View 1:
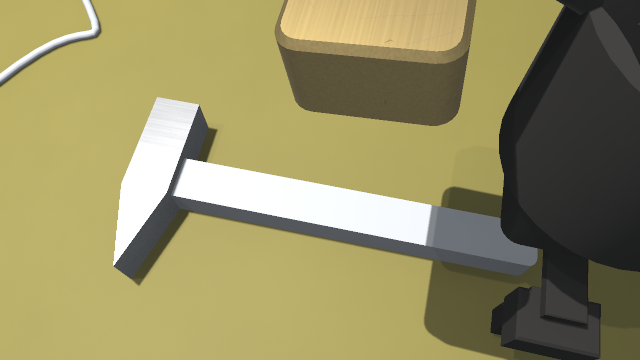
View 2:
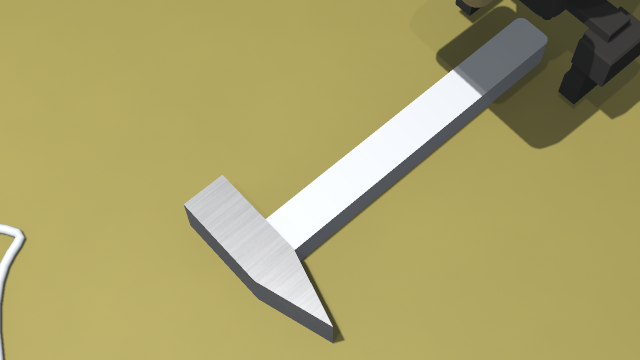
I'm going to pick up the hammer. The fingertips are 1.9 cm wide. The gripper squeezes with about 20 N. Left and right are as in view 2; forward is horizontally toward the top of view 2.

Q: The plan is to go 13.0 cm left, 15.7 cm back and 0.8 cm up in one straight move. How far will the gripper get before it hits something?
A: About 13.3 cm
